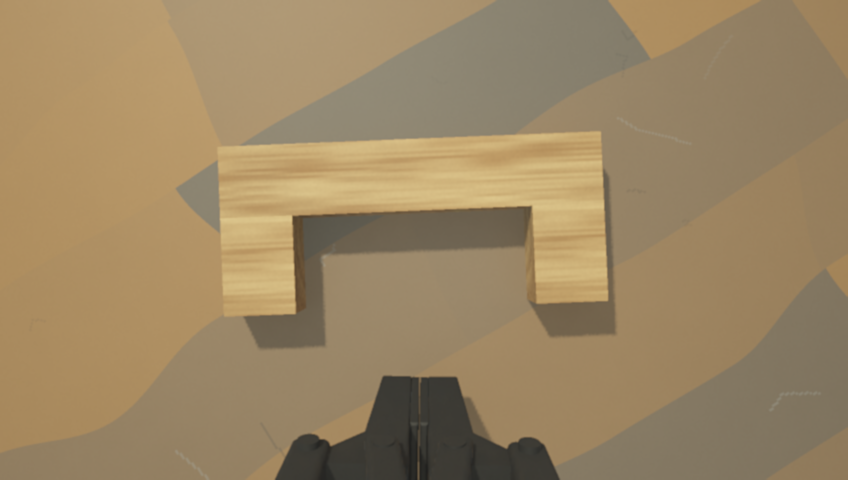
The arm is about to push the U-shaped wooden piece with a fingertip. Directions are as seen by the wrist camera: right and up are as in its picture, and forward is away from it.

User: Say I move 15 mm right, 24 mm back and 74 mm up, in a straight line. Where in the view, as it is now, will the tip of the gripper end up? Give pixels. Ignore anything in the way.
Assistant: [485, 122]

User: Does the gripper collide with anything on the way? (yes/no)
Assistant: no

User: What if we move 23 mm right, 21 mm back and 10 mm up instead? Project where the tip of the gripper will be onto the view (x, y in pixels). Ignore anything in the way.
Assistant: [519, 398]

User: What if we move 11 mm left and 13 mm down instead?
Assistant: [377, 465]
